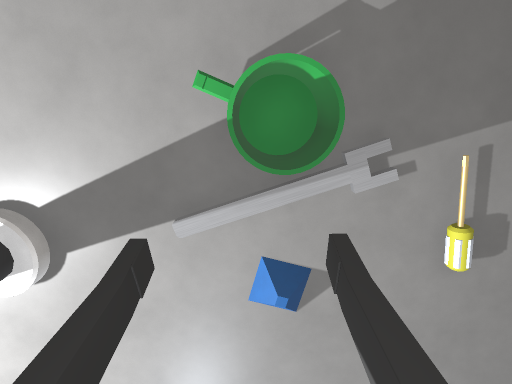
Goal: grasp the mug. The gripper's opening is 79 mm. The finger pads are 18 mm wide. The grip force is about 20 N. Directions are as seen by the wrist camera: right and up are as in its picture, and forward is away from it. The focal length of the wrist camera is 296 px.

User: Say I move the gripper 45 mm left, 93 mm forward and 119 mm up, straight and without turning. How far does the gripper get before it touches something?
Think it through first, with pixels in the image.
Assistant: Path of the gripper's tip: (238, 251) to (186, 71)
Height above the table: 157 mm to 36 mm
After 127 mm, a finger hits the mug at (249, 79).
Answer: About 127 mm
